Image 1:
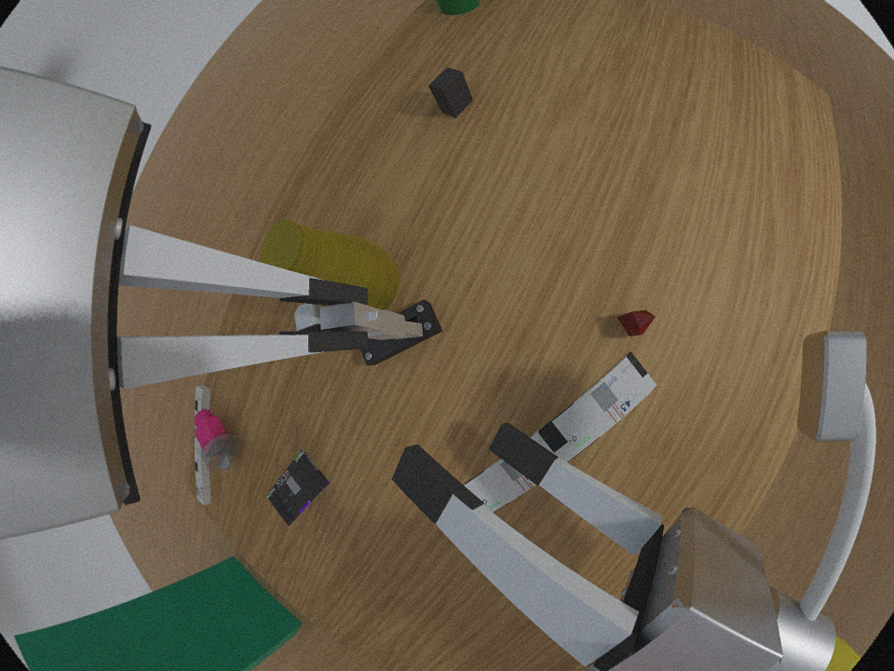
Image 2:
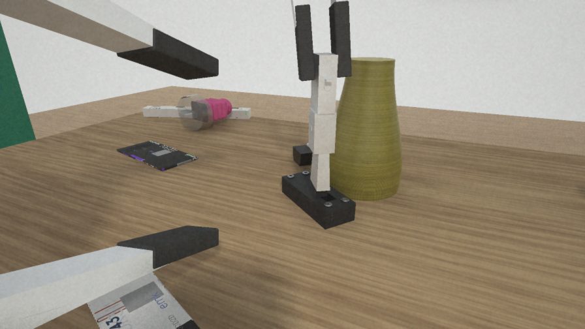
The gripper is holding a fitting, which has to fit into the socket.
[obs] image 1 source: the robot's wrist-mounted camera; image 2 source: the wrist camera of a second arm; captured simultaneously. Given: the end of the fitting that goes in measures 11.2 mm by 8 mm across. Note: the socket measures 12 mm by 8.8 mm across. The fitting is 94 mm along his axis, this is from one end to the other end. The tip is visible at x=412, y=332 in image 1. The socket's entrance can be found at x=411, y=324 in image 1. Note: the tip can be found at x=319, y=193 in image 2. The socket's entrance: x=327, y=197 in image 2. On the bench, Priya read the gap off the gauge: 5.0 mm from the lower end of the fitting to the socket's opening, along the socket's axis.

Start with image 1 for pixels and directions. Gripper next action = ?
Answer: Turn the fitting 20° counterclockwise, as seen from its back end. Shift the fitting 5.4 mm toward the top of the picture and 4.8 mm to the far side. Then guide it straight in.
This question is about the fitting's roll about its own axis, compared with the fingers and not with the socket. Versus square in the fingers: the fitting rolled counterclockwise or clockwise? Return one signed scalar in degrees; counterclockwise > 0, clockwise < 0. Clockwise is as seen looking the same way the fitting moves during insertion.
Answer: +6
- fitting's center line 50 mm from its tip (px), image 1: x=380, y=325
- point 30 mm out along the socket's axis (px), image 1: x=393, y=319
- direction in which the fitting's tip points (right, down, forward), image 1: [0.31, 0.09, 0.95]
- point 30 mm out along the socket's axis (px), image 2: x=328, y=158
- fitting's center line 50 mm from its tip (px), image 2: x=321, y=125
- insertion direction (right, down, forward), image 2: [0.00, 0.93, 0.38]
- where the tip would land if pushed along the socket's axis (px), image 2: x=319, y=199
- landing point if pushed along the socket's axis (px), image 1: x=415, y=332
